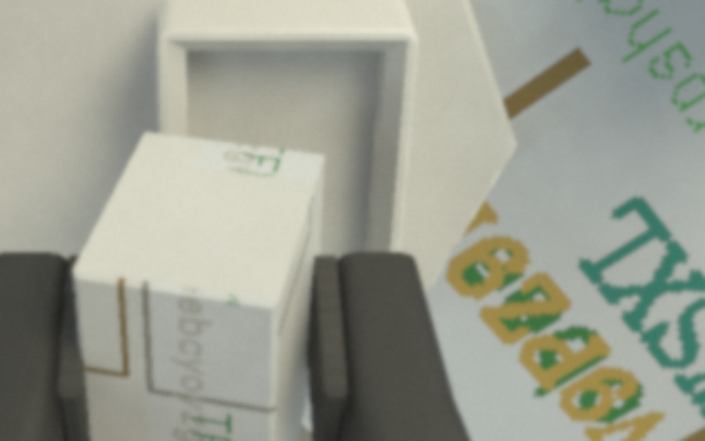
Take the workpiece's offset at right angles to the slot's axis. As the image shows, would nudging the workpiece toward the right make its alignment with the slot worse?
No

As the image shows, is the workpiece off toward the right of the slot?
No

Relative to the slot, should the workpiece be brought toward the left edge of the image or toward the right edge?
It should be brought toward the right edge.

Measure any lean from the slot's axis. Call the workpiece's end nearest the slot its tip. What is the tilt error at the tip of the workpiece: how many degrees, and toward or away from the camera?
5° toward the camera

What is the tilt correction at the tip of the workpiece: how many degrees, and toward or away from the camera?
5° away from the camera

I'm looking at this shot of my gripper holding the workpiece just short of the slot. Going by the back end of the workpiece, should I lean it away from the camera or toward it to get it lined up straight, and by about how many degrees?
Toward the camera, 5°

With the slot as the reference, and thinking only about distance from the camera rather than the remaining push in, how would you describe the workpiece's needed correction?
Closer to the camera

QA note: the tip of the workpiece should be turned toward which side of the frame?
Left
